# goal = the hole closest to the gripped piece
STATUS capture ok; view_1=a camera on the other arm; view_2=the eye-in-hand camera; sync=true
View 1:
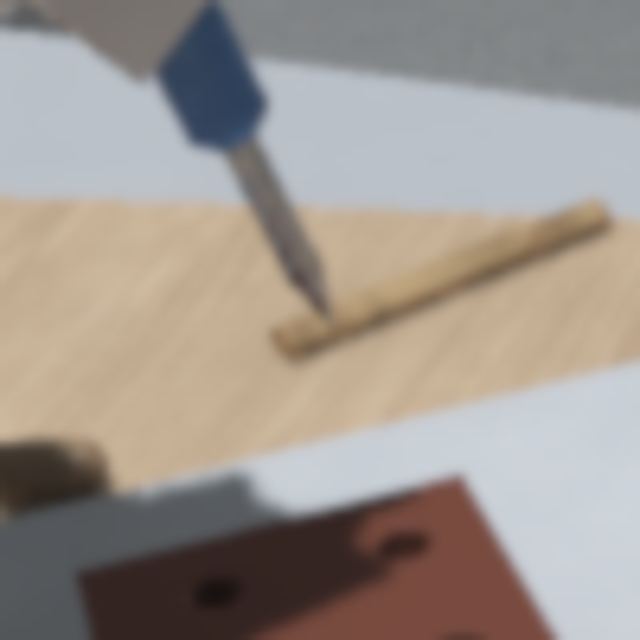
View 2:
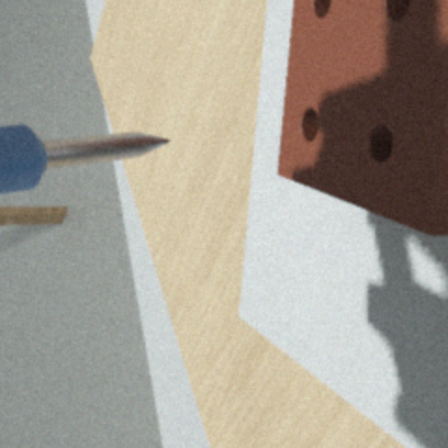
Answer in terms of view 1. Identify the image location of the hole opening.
(404,543)
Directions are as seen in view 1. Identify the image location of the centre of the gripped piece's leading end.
(331,321)
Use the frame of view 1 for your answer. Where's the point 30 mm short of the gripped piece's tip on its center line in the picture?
(224,113)
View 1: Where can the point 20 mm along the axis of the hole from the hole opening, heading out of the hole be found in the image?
(383,410)
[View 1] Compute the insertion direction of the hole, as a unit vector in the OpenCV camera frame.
[0.10, 0.86, 0.50]
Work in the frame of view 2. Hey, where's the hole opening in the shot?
(308,124)
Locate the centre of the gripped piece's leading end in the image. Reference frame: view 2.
(169,140)
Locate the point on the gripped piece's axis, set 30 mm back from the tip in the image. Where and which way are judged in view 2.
(18,158)
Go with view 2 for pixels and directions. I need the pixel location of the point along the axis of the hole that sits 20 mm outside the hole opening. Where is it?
(220,121)
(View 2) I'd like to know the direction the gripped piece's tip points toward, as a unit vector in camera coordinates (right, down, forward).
[0.74, -0.13, 0.66]
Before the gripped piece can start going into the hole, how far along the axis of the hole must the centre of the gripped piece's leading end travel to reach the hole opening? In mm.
32.1 mm
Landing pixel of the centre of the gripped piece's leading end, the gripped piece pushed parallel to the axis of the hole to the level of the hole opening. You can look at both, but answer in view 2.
(317,144)
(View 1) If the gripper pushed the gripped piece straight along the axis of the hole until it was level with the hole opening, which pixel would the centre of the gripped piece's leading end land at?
(366,537)
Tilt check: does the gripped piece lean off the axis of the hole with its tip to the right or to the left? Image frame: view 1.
Right
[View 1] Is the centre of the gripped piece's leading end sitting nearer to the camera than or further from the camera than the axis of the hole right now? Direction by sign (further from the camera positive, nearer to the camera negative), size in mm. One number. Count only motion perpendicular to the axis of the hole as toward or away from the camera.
2.7
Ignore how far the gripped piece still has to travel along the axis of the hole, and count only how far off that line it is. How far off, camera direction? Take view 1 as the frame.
2.7 mm too far from the camera.
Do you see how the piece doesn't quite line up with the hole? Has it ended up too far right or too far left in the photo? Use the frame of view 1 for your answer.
It's ended up too far left.
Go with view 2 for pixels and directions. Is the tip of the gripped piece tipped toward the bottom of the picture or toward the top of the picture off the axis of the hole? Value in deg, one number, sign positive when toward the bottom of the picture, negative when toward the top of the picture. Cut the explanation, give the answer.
-6
